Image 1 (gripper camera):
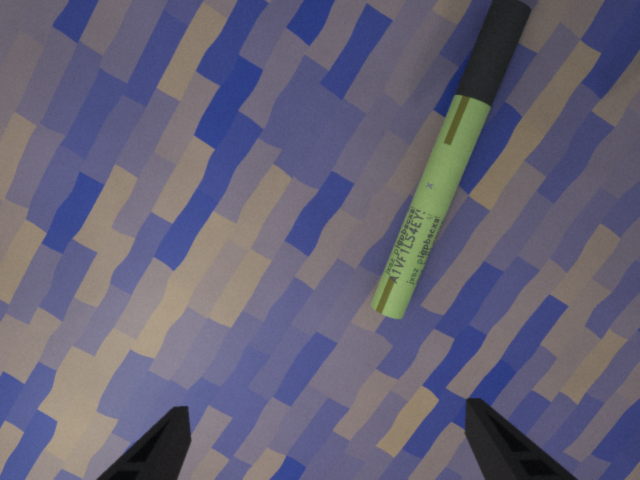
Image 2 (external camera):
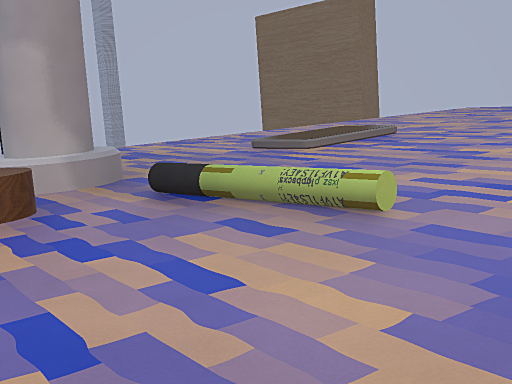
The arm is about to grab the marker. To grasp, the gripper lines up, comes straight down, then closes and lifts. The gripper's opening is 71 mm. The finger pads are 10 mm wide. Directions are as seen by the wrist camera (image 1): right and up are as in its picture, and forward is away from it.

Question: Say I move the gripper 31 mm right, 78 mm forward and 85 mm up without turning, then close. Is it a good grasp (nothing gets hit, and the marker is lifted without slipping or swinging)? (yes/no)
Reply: no

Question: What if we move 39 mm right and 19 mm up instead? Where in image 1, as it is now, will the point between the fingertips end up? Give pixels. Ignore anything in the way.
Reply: (479, 346)

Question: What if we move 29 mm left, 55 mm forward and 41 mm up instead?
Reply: (247, 255)

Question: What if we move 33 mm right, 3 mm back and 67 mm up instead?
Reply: (458, 159)
